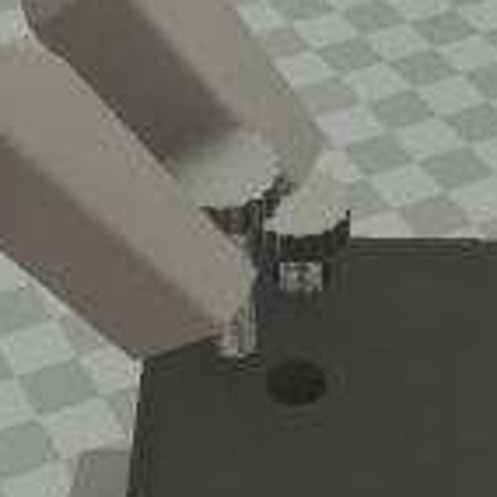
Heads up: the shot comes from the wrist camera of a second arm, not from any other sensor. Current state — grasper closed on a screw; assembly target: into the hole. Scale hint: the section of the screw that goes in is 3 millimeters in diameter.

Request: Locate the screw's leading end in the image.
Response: (234, 342)
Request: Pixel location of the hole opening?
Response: (295, 382)
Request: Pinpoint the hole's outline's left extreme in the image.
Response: (264, 383)
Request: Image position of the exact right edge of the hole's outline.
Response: (326, 380)
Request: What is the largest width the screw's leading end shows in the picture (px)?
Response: 43 px
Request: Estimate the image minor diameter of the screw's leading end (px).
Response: 33 px
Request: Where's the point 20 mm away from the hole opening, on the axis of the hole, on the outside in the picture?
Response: (289, 150)
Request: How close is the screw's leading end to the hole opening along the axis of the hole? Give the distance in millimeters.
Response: 1.2 mm
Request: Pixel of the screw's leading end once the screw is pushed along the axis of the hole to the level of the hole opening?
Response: (235, 354)
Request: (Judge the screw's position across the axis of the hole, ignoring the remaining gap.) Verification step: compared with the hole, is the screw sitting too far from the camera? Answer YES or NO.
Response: YES
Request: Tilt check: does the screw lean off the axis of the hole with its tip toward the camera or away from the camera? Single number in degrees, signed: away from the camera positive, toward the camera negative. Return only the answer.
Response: 4
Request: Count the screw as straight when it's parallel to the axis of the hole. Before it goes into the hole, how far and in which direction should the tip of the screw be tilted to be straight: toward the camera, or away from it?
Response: 4° toward the camera
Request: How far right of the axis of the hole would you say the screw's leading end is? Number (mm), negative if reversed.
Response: -4.1
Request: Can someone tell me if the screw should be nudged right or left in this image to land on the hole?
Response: It should be nudged right.
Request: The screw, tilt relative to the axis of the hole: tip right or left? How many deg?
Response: 0°
